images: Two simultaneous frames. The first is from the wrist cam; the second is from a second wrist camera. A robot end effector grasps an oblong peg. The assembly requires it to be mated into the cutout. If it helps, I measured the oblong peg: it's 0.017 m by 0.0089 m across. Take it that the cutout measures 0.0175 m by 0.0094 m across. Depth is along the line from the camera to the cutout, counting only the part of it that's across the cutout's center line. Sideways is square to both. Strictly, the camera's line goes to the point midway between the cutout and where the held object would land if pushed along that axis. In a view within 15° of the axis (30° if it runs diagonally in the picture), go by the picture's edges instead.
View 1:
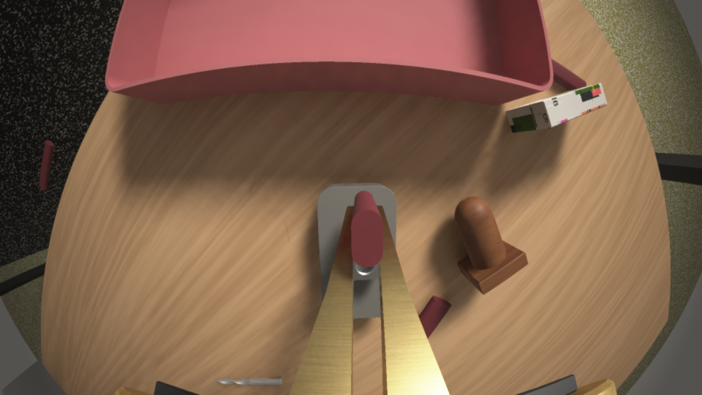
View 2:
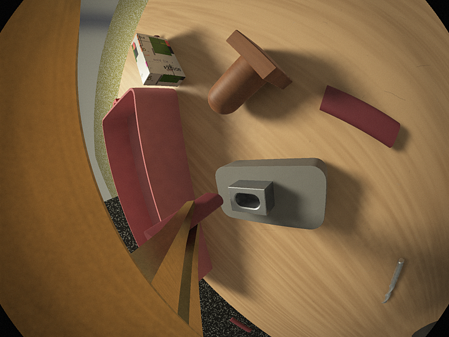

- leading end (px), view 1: [364, 208]
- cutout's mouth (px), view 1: [365, 257]
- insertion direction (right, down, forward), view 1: [-0.03, -0.14, 0.99]
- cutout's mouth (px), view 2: [246, 201]
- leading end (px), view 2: [213, 198]
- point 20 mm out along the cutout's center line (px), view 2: [227, 217]
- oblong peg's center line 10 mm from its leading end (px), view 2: [204, 205]
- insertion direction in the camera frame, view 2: [0.59, -0.27, 0.76]
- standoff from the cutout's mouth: 1.6 mm
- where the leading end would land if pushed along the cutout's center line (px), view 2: [215, 197]
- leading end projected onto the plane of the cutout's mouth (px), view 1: [363, 208]
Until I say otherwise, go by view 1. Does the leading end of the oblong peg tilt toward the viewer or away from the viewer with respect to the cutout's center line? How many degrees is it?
1° away
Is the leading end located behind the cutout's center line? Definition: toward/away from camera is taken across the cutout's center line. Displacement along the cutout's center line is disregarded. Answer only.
no
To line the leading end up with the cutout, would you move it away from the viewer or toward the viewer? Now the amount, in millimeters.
24.8 mm away
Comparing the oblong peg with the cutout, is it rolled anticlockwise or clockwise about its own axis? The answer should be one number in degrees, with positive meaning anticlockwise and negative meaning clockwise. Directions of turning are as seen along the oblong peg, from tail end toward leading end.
0
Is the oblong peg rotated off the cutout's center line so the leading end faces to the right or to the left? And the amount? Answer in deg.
3° right
